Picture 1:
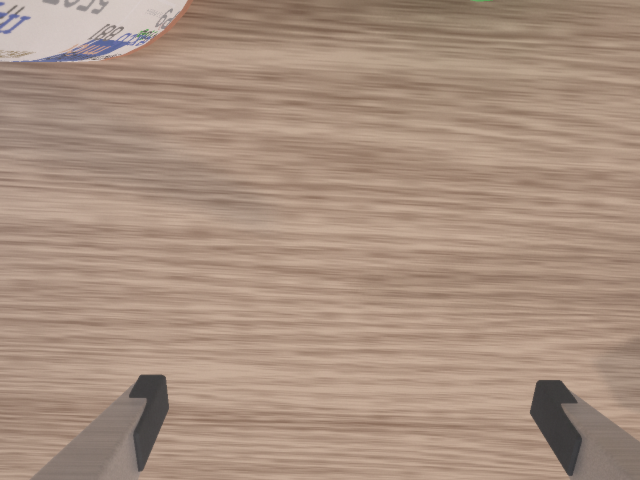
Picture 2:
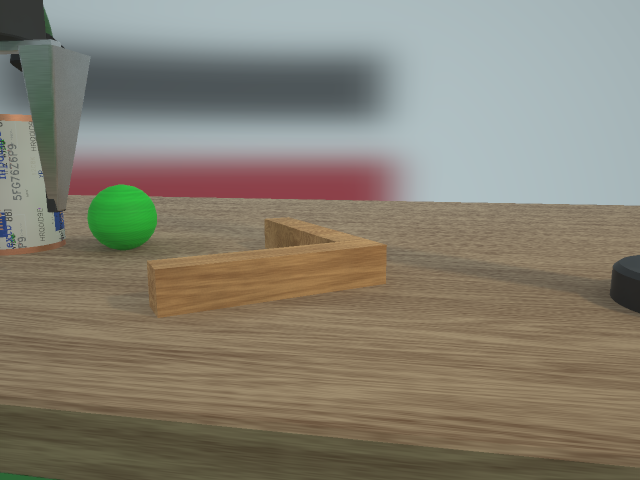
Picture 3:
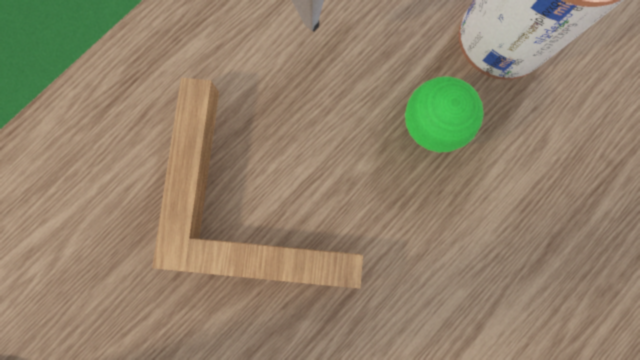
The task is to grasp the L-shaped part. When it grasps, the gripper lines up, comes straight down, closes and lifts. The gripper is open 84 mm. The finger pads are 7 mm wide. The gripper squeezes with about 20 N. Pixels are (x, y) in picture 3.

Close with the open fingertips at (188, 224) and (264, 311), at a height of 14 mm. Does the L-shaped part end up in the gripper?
No.
